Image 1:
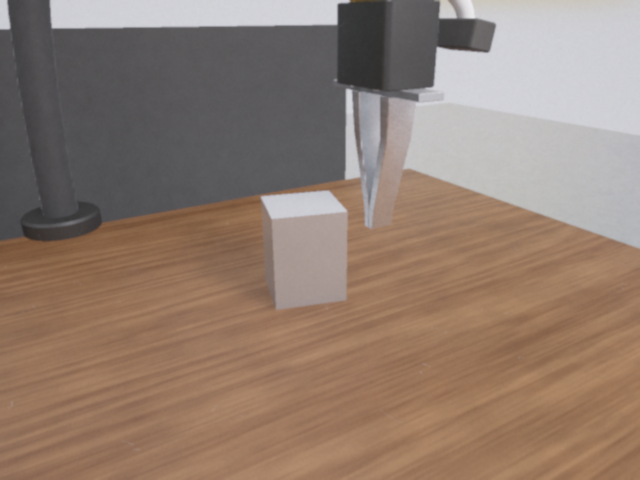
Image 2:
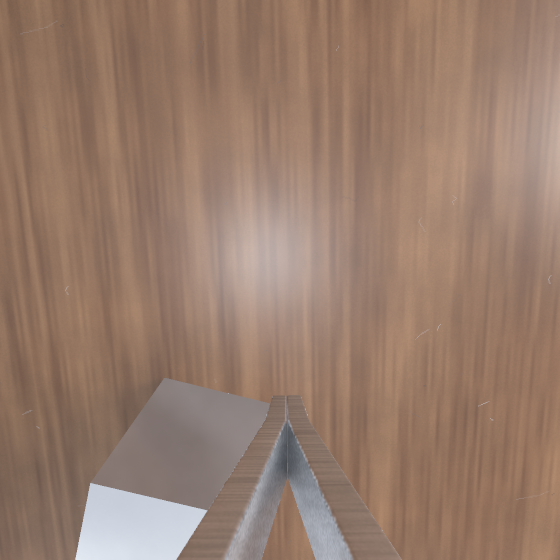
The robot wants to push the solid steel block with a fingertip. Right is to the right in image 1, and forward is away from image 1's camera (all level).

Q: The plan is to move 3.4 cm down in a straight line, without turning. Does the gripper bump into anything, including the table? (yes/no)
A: no
